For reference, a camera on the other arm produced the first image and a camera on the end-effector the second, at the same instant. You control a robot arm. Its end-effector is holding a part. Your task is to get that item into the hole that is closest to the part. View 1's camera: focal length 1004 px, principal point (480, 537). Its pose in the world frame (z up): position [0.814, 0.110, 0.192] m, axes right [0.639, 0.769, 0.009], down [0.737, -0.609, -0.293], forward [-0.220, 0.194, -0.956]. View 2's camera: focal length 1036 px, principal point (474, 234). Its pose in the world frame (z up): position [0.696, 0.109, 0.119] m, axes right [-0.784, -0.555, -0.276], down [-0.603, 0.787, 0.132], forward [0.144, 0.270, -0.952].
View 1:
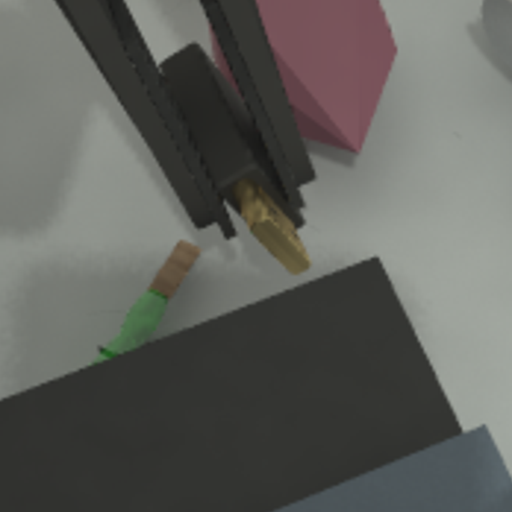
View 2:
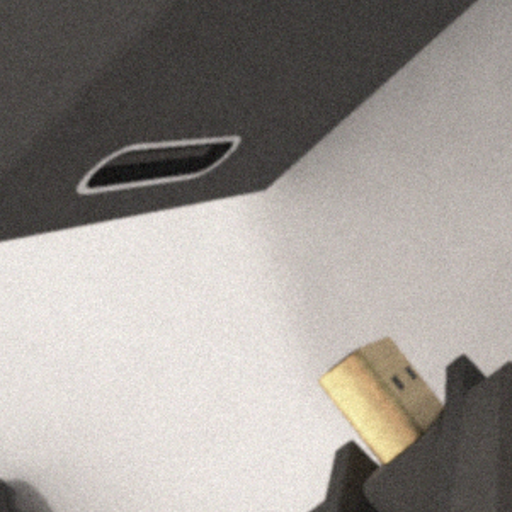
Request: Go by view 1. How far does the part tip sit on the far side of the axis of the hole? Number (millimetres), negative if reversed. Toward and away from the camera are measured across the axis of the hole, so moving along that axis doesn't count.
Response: 4
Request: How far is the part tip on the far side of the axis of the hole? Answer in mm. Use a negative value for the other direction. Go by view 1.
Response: 4
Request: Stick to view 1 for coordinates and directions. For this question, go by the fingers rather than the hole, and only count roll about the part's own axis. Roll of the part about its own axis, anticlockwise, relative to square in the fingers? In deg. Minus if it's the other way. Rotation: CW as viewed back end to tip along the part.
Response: -10.7
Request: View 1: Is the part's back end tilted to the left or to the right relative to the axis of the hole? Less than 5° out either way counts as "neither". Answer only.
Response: neither
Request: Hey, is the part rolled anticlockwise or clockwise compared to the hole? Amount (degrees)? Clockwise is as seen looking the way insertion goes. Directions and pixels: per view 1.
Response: Clockwise, 15.6°
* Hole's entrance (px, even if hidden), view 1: (337, 344)
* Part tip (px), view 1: (282, 248)
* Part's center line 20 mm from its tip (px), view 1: (242, 164)
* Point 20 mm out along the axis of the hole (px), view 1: (295, 252)
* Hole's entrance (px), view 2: (166, 162)
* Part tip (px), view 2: (355, 355)
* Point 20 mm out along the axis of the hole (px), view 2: (296, 336)
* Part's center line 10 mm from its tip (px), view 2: (422, 441)
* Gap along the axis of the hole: 24 mm
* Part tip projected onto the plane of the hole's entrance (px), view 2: (200, 149)
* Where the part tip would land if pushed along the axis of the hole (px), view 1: (332, 358)
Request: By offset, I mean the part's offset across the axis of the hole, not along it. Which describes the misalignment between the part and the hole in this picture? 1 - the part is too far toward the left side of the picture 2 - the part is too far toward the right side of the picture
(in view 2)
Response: 2
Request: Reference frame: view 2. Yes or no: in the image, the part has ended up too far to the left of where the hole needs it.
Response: No
